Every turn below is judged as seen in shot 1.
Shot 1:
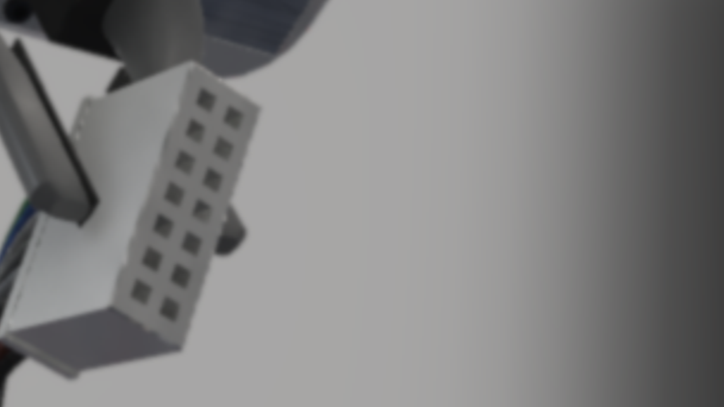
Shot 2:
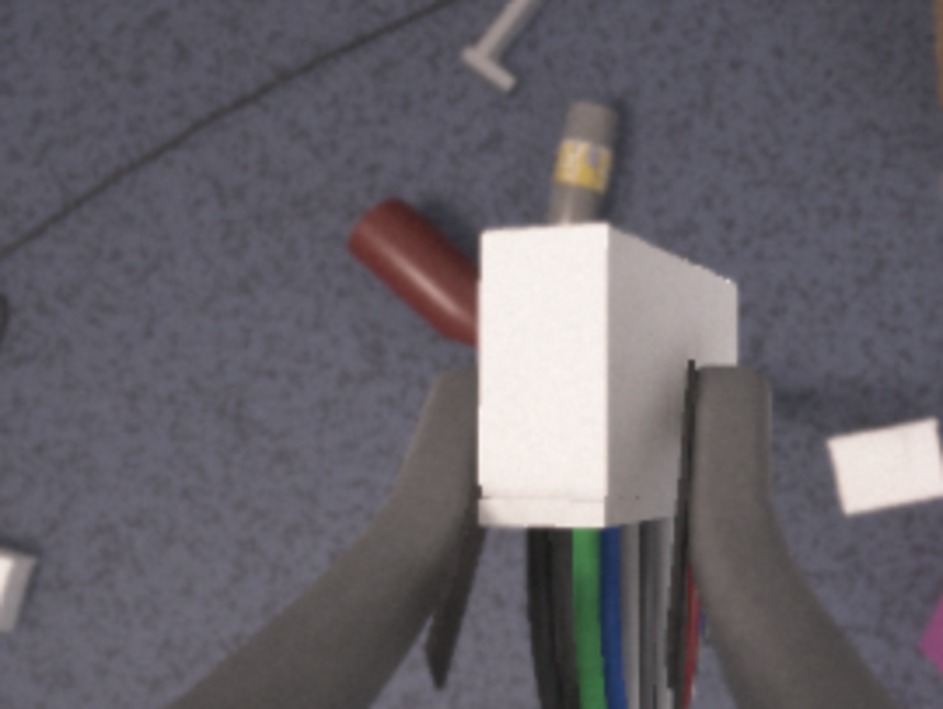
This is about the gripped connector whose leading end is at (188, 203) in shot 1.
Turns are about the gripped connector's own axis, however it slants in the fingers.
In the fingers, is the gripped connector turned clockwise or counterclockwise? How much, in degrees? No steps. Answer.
clockwise, 17°
